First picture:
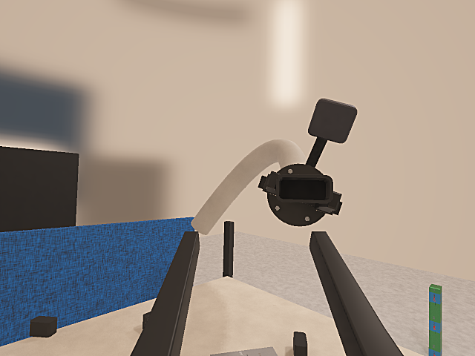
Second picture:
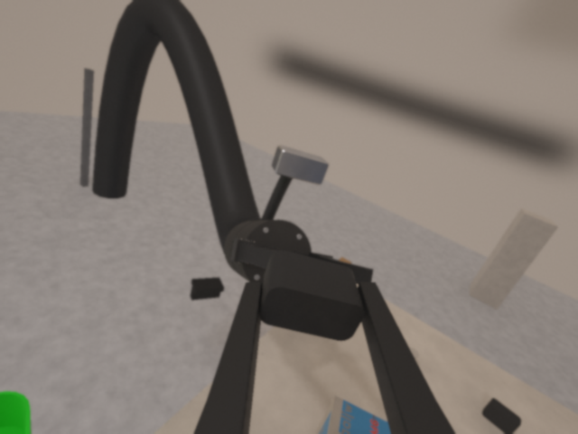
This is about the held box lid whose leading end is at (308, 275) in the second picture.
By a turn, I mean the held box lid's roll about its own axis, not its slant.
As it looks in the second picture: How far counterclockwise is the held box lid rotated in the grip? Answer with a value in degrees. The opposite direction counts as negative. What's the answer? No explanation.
-18

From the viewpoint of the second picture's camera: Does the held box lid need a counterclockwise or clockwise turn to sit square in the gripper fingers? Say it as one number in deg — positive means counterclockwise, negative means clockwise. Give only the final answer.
+18

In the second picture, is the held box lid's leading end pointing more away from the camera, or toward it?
away
